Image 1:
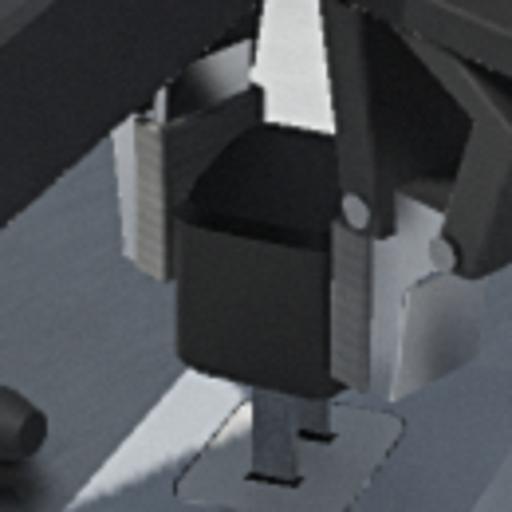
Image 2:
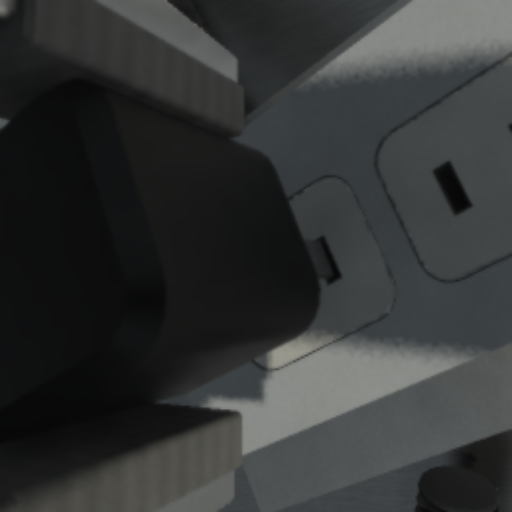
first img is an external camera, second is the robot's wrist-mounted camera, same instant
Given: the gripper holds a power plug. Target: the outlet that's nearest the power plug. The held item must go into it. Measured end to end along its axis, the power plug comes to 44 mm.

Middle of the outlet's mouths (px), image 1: (291, 456)
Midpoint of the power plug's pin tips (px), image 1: (291, 452)
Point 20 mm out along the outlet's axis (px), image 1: (285, 330)
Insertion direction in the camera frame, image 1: [0.03, 0.91, 0.41]
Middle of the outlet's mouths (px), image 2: (297, 276)
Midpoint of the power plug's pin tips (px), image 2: (295, 276)
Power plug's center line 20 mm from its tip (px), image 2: (209, 273)
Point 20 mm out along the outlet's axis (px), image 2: (212, 285)
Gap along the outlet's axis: 0.1 cm
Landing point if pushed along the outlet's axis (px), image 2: (297, 276)
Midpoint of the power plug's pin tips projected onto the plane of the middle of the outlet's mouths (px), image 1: (291, 456)

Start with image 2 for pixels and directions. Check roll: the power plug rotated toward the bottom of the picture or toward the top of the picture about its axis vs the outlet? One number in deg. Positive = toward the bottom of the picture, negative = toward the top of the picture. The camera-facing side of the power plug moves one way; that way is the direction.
0

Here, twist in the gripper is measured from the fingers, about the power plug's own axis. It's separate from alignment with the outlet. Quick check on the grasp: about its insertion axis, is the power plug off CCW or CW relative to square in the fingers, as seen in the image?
CCW

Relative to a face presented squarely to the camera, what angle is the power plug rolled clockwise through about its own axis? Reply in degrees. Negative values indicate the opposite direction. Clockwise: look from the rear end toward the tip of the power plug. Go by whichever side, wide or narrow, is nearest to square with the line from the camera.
-27

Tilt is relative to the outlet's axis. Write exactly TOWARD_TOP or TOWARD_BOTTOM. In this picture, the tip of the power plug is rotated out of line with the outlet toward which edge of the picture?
TOWARD_BOTTOM

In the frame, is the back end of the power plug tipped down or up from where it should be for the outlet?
up
